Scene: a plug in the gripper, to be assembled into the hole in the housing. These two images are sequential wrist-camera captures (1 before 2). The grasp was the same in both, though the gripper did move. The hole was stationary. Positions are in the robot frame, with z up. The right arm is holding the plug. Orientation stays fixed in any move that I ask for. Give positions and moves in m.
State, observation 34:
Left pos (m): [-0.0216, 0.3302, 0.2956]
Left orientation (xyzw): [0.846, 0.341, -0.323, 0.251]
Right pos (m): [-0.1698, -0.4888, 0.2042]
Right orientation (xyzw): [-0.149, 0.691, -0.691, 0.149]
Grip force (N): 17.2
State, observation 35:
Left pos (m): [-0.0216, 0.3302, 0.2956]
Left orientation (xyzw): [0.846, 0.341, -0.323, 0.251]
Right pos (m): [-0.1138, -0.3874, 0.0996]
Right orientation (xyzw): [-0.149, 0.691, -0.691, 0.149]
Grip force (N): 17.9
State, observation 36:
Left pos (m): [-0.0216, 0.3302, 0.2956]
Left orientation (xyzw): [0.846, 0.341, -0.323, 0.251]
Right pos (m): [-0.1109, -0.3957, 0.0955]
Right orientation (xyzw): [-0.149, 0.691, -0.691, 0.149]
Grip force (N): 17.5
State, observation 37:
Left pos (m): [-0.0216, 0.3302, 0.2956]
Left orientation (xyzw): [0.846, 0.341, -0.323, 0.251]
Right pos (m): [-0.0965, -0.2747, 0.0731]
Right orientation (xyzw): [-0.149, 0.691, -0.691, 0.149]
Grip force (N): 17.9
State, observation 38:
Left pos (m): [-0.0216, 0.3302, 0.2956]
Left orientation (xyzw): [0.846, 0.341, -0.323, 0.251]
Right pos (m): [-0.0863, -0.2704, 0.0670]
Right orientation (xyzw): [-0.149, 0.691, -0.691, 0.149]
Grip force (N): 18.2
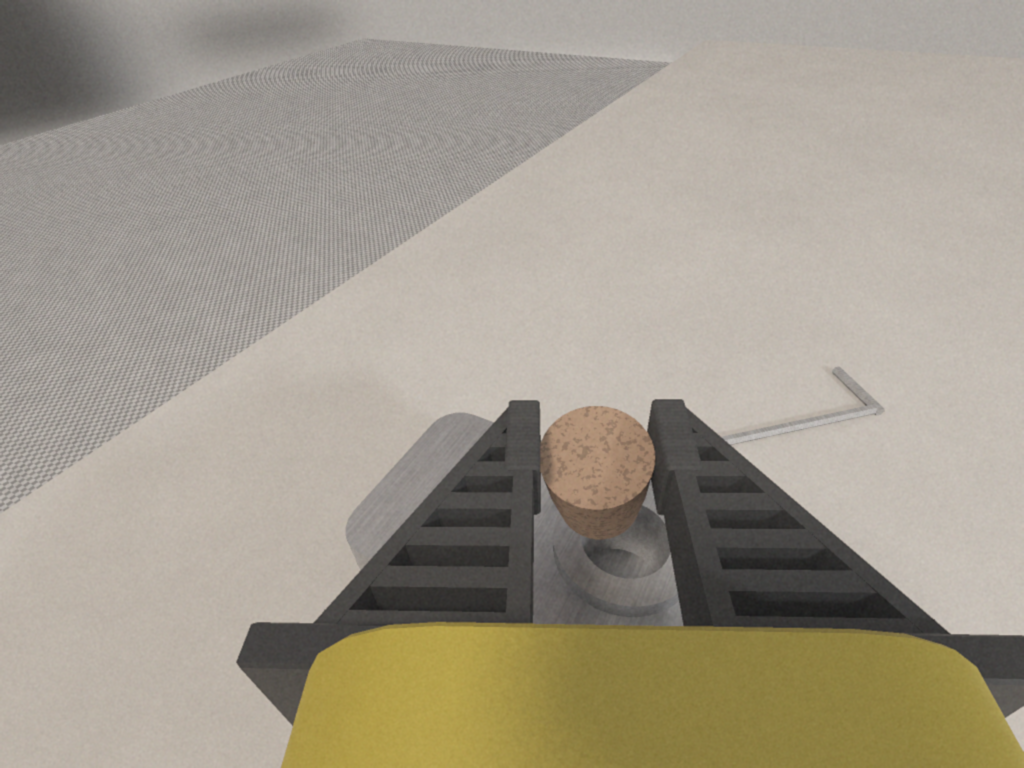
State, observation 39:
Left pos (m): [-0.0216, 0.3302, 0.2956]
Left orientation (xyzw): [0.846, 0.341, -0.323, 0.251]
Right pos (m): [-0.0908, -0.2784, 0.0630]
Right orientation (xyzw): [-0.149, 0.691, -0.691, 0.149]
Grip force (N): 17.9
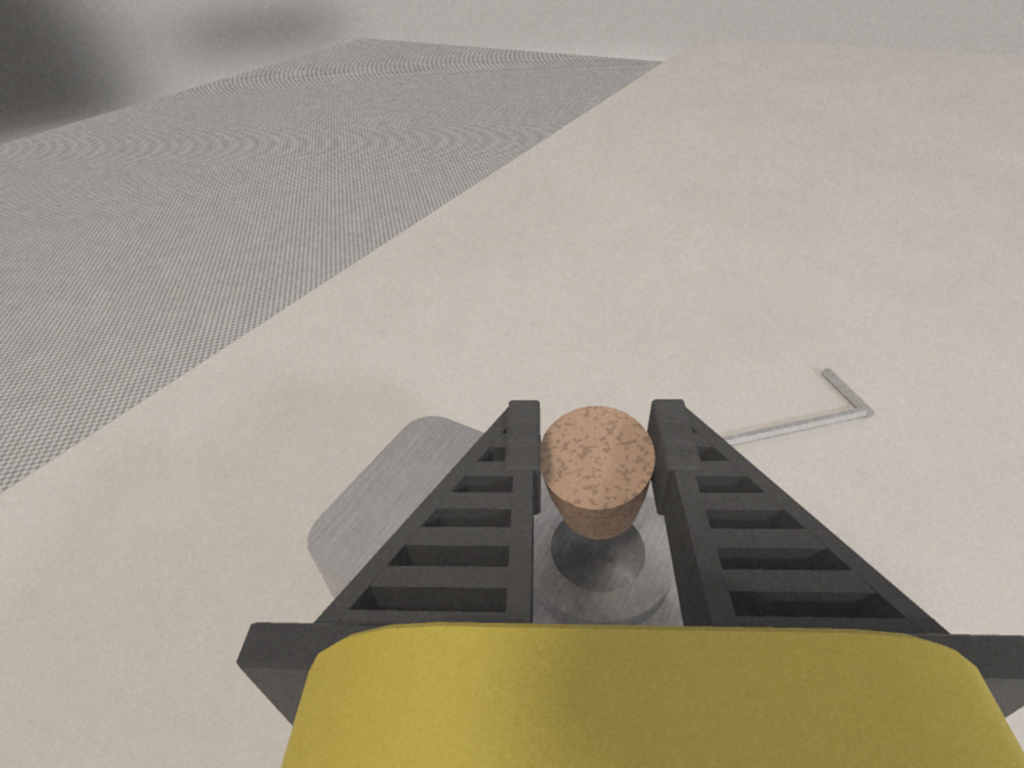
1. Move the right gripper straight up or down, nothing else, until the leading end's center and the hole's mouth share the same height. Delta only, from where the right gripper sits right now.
[0.0000, 0.0000, -0.0096]
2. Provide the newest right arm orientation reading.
[-0.149, 0.691, -0.691, 0.149]
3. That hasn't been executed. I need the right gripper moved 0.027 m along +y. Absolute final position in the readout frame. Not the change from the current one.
[-0.0908, -0.2514, 0.0630]
